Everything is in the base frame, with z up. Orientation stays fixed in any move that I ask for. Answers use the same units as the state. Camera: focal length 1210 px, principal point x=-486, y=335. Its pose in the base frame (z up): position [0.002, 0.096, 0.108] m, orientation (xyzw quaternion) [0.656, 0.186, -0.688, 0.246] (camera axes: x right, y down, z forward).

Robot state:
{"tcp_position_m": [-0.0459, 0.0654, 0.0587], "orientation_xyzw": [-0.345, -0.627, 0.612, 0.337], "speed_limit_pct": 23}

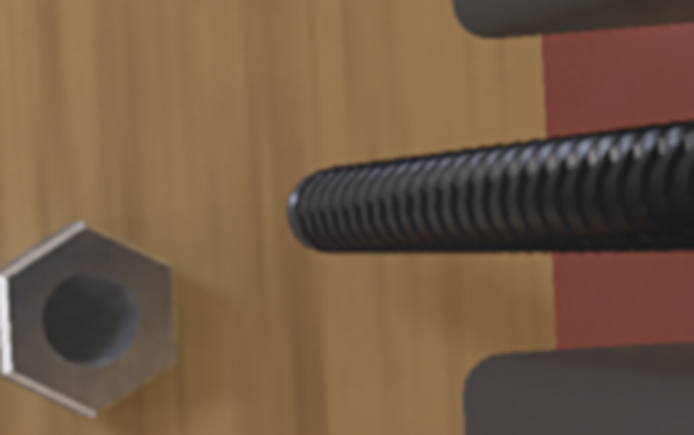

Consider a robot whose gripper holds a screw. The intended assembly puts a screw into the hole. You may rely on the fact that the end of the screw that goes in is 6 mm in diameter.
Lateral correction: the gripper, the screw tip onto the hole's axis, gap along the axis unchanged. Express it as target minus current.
[0.0035, -0.0052, 0.0148]
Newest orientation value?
[-0.345, -0.627, 0.612, 0.337]
